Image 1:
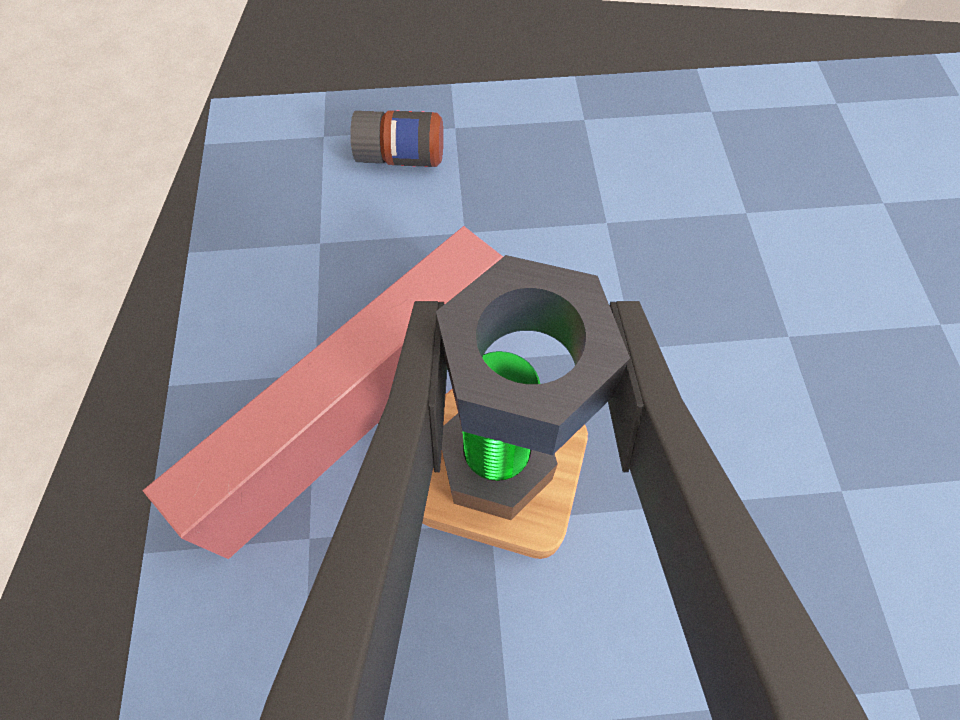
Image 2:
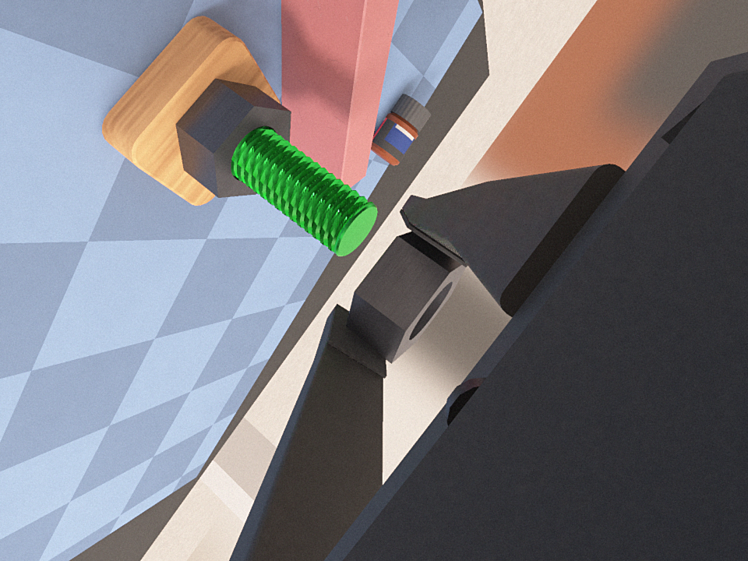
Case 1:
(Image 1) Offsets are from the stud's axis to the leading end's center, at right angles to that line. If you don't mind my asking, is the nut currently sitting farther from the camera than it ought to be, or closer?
closer

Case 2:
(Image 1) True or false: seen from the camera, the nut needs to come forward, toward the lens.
False

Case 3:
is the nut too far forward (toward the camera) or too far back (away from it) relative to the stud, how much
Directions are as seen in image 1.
too far forward, 3.3 mm

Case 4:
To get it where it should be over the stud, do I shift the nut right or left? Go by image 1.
left
